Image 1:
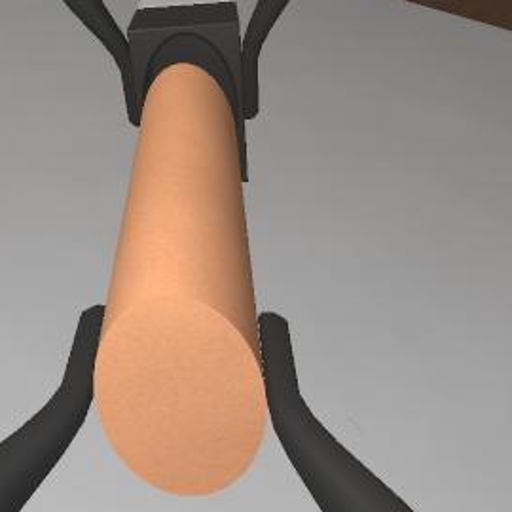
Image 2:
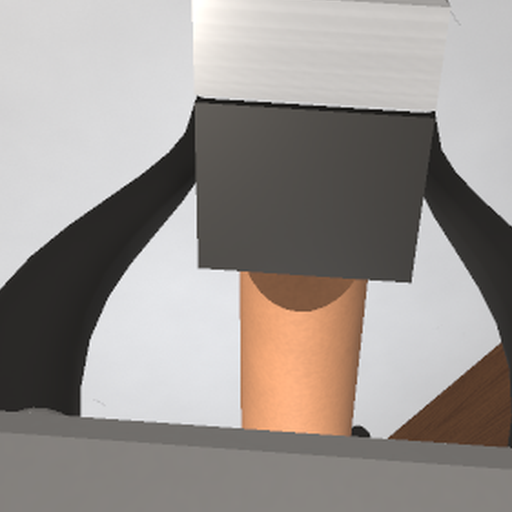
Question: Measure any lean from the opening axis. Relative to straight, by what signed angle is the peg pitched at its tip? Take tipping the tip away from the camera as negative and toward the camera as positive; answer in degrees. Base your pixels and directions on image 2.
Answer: +3°

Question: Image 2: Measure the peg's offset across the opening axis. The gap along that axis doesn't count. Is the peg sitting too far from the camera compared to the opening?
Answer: Yes
